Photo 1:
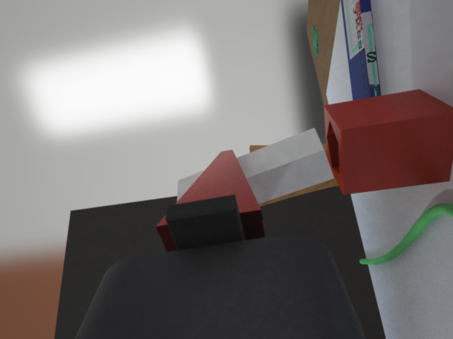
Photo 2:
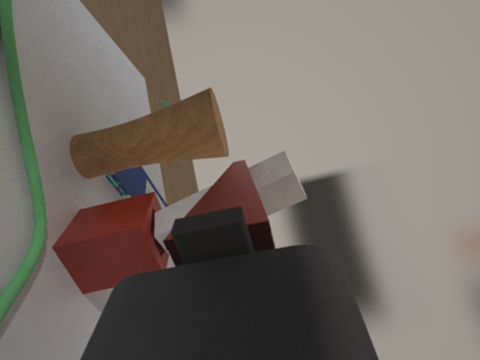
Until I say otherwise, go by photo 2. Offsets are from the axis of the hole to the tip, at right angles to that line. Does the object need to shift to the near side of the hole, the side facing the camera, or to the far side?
far
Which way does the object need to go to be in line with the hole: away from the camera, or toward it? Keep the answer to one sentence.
It needs to go away from the camera.
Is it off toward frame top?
No
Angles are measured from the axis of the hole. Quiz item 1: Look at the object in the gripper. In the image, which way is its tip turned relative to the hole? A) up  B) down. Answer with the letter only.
B
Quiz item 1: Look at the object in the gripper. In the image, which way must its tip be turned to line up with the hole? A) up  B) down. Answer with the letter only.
A
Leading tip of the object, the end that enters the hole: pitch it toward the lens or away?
Toward the lens
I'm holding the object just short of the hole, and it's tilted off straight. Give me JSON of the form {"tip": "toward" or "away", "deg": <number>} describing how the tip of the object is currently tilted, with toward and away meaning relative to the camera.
{"tip": "away", "deg": 8}
